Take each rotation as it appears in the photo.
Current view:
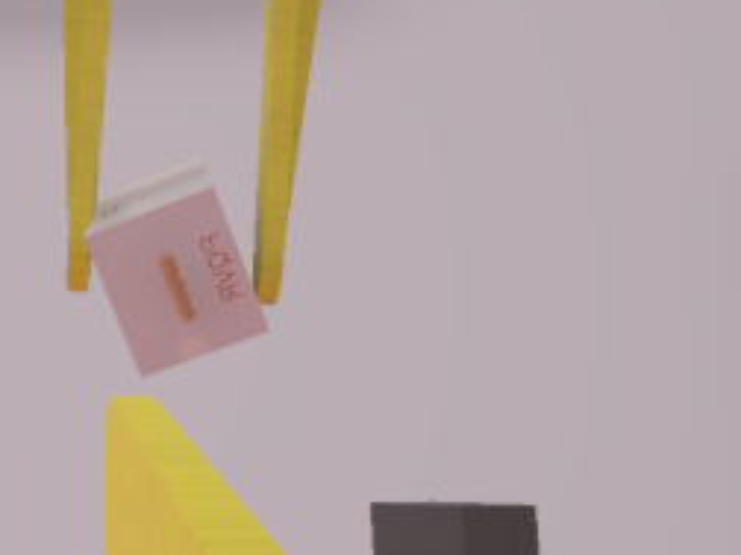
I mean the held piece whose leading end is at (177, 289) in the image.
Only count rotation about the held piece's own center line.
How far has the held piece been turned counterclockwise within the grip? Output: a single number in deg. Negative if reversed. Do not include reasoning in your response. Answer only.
25.3
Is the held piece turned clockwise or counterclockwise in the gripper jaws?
Counterclockwise
